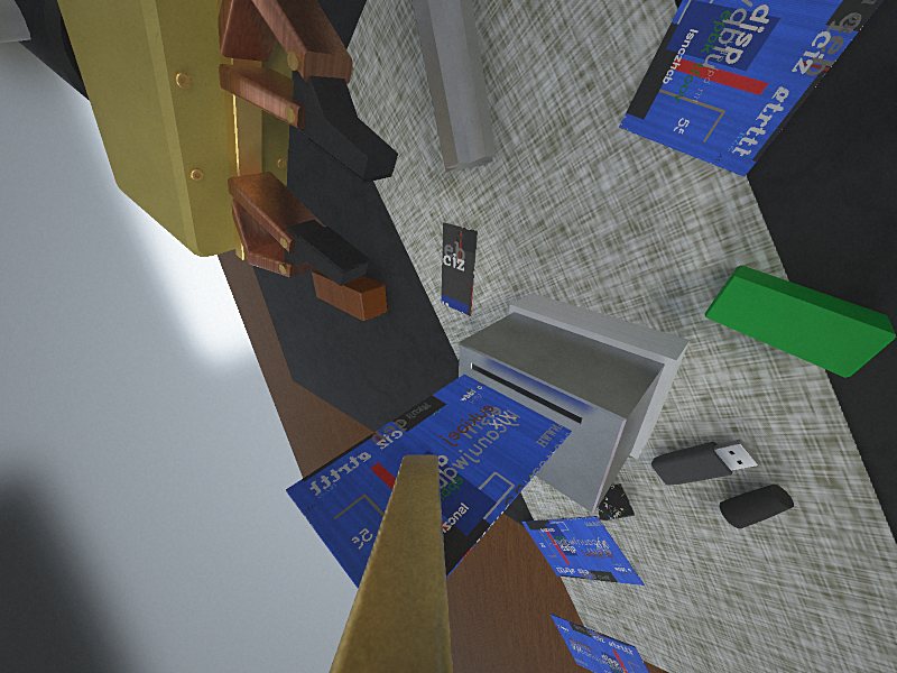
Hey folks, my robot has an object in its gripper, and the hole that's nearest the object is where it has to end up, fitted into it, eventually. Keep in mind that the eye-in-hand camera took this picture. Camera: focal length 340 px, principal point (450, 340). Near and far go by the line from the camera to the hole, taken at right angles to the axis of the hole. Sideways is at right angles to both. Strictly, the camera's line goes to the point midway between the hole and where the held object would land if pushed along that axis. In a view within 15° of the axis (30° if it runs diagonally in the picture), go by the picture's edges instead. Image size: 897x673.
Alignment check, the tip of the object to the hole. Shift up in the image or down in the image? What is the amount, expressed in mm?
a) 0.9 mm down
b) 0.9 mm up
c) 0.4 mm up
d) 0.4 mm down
b

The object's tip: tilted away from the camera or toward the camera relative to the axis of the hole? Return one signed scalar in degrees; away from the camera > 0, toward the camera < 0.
0

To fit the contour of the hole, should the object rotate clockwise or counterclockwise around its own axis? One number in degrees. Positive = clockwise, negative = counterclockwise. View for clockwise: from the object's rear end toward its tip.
0

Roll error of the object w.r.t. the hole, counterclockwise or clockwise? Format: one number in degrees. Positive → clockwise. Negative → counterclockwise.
0

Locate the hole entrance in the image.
(520, 390)

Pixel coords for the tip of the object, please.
(512, 399)

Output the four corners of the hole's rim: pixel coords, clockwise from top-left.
(471, 363), (581, 418), (579, 424), (471, 368)

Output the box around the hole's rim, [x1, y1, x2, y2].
[471, 363, 581, 424]

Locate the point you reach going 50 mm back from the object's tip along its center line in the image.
(427, 470)

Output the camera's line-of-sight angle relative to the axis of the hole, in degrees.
46 degrees

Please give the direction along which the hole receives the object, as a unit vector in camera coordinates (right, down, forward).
[0.68, -0.36, 0.64]

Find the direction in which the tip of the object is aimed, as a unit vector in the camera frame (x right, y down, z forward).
[0.68, -0.36, 0.64]

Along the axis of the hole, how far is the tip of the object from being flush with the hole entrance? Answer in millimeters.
7.2 mm

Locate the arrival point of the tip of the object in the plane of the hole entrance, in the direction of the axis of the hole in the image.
(521, 392)
